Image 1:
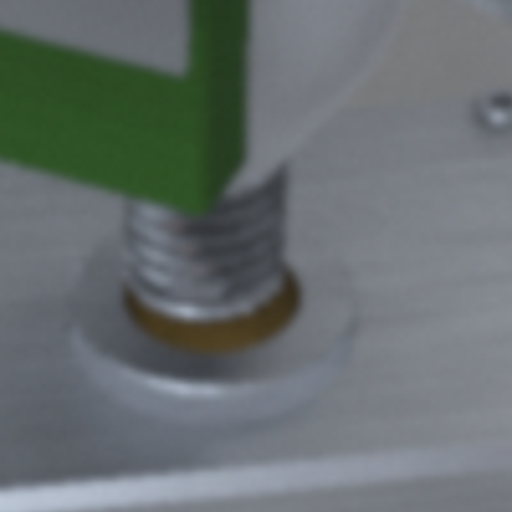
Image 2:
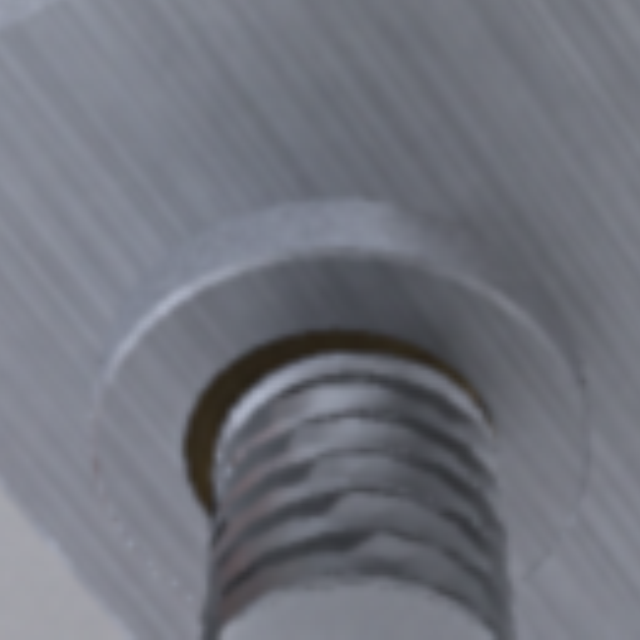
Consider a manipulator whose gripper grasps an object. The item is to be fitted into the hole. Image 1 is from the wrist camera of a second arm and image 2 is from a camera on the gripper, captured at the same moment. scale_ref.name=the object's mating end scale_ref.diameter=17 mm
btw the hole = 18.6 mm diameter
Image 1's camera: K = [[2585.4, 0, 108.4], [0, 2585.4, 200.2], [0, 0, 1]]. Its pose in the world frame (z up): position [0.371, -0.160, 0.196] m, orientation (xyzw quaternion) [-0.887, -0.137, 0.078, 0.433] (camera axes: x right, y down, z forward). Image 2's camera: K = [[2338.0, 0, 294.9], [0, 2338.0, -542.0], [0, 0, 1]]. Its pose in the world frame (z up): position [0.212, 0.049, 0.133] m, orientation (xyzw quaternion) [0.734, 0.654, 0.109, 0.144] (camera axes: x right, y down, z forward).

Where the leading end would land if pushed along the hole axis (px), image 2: (358, 437)
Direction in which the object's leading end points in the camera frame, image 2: [0.03, -0.35, 0.93]
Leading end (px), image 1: (204, 270)
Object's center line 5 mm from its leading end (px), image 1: (204, 232)
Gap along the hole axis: 2 mm
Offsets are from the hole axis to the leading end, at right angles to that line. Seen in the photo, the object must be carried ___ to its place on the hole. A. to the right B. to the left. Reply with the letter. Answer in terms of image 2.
B
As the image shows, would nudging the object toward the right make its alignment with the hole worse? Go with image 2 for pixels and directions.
Yes
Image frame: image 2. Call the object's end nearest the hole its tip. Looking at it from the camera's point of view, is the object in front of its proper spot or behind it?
front
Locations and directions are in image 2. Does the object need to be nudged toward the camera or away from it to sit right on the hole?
Away from it
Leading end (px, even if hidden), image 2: (358, 461)
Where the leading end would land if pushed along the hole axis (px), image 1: (204, 284)
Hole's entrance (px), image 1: (212, 293)
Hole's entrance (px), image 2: (340, 455)
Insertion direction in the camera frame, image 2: [0.03, -0.35, 0.93]
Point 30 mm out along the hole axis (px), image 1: (213, 53)
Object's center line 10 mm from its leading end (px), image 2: (357, 601)
